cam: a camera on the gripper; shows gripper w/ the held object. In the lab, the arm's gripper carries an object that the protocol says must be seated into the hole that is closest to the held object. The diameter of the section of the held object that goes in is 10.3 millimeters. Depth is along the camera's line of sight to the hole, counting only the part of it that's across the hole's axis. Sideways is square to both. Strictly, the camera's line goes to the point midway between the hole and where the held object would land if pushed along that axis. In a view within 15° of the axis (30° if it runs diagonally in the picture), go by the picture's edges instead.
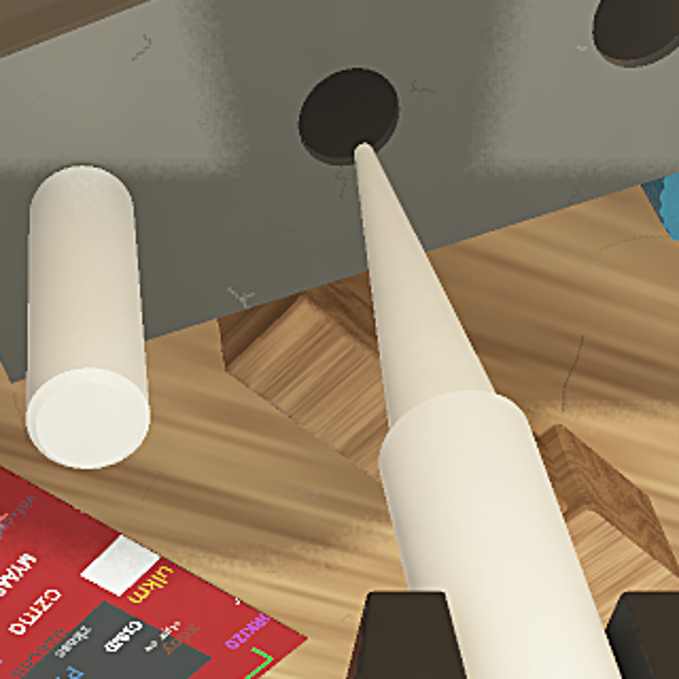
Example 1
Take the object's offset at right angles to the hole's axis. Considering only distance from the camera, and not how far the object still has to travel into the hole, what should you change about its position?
Move it farther from the camera
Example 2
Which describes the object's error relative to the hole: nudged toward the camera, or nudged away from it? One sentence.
It's nudged toward the camera.
